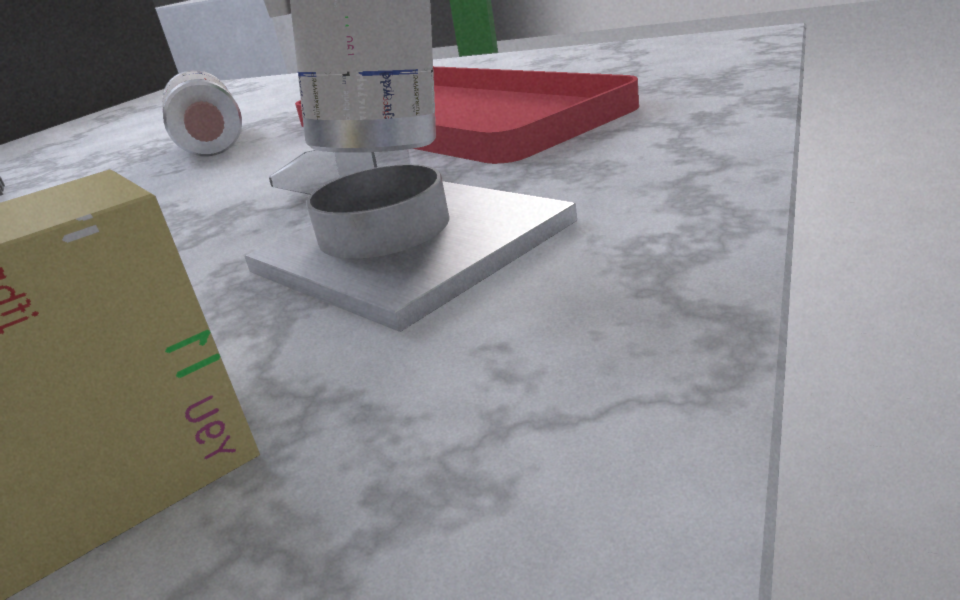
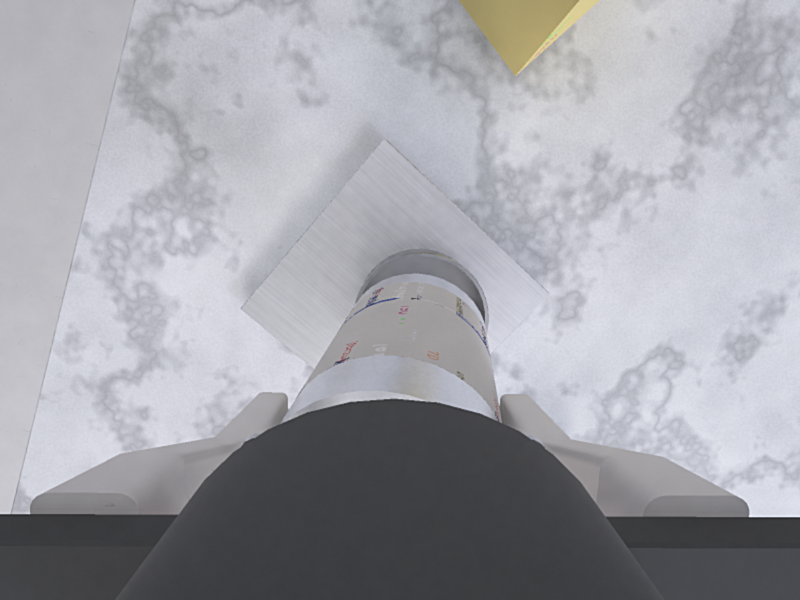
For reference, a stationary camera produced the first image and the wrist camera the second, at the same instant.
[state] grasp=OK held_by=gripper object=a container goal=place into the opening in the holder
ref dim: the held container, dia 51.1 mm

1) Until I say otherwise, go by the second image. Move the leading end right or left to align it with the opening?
Right
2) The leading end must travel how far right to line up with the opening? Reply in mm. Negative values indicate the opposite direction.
2.7
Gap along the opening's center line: 16.6 mm
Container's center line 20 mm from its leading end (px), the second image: [410, 364]
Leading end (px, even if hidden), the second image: [416, 338]
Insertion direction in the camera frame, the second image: [-0.01, -0.19, 0.98]
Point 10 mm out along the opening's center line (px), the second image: [422, 327]
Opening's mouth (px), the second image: [420, 320]
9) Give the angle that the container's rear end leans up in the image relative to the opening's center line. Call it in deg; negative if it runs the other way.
-9
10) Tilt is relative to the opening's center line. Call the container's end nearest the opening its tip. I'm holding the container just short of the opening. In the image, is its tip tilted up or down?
Up
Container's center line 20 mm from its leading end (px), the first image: [368, 91]
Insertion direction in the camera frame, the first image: [0.16, 0.87, 0.47]
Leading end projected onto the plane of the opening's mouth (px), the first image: [381, 183]
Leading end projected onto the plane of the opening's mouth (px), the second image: [414, 327]
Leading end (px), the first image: [372, 144]
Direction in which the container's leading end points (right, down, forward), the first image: [0.02, 0.94, 0.34]
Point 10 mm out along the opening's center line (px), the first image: [368, 163]
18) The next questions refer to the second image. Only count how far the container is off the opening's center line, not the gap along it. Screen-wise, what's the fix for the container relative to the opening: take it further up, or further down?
Take it further up on the screen.
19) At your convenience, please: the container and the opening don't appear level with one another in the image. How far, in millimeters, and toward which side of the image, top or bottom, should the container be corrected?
Toward the top, 2.7 mm
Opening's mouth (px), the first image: [373, 187]
